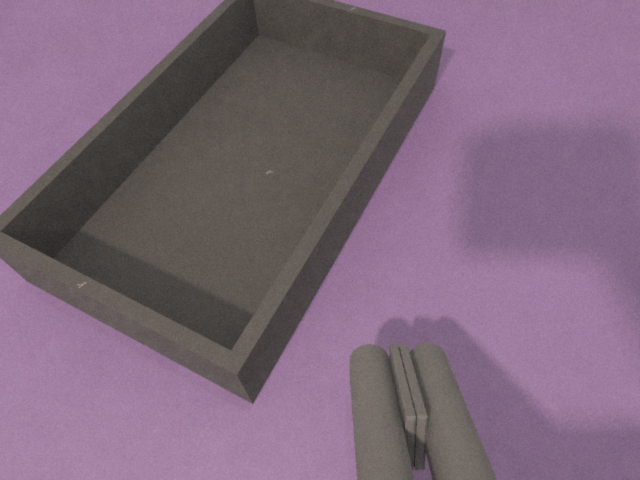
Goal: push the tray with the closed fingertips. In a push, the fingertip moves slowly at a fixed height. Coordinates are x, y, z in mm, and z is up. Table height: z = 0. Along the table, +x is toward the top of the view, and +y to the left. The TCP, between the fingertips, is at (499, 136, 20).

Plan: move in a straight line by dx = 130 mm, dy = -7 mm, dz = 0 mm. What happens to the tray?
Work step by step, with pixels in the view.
The push goes from (397, 366) to (387, 15).
In the view, it goes mostly up.
The center of mass is at (251, 157). Projected to the push's height, it's at (246, 130).
The push's line passes right of the center of mass.
Pushing up, right of the center of mass, turns it counterclockwise.
Answer: It slides, and turns counterclockwise by about 15° (seen from above).

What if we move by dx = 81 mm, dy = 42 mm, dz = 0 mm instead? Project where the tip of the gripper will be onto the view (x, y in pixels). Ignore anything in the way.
(239, 113)

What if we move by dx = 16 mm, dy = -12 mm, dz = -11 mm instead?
(434, 318)

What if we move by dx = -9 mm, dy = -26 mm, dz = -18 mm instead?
(500, 428)

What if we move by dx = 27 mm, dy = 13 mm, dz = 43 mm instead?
(336, 138)

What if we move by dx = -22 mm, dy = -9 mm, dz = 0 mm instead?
(453, 474)
